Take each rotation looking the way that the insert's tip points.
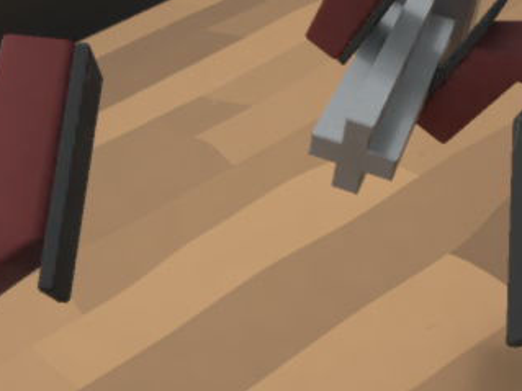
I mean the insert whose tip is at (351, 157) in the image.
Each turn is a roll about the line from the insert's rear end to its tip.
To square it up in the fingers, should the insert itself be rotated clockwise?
No

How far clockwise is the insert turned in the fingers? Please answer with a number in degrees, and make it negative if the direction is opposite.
21
